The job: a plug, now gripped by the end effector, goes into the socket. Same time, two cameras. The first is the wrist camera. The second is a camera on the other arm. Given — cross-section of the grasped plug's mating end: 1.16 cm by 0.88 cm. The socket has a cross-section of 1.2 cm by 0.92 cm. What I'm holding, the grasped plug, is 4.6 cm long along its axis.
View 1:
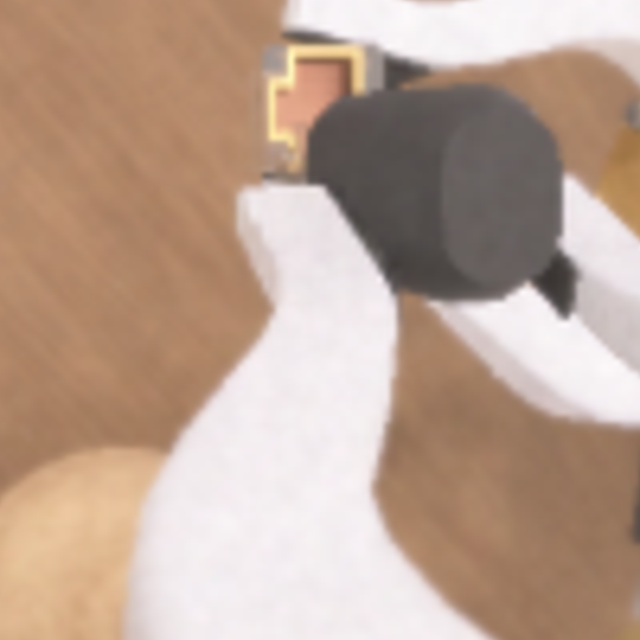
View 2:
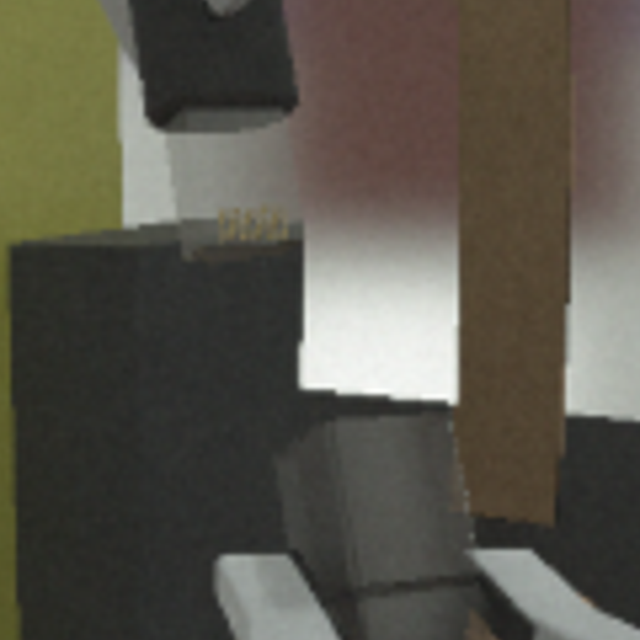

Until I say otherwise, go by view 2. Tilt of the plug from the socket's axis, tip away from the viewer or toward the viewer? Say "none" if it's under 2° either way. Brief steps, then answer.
Tip at [244, 251]
20 mm back along its center line: [217, 73]
If it were straight, that would be at [210, 88]
The difference has a component of 17.3 px toward the viewer
At about 4.47 px/mm, that's 17.3 / 4.47 = 3.9 mm
Its rear end leans asin(3.9 / 20) = 11° that way, so its tip points away from the viewer
Answer: Away
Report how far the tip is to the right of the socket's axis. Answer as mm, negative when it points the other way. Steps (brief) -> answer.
Tip at [244, 251], socket at [360, 437]
Gap along the axis ≈ 21.6 mm
Pushed straight in, it lands at [280, 448]
Its miss has a component of 80.7 px to the left
Scale that way ≈ 9.86 px/mm
Offset = 80.7 / 9.86 = 8.2 mm
Answer: -8.2
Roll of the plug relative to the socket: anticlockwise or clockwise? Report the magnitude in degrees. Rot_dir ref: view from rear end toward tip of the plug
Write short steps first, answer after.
Across its tip, its midline runs from [193, 254] to [293, 249]
Matched to the socket, that would run from [193, 254] to [293, 249]
So it's rolled about 0°
Answer: 0°
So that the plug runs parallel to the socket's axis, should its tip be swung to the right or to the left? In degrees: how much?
3° right
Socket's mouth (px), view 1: [325, 107]
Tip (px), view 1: [323, 178]
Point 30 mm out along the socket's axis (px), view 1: [354, 93]
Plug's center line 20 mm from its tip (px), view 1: [388, 185]
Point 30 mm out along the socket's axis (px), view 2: [304, 171]
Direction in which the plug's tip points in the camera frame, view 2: [0.11, 0.99, -0.08]
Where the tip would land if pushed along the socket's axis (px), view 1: [306, 178]
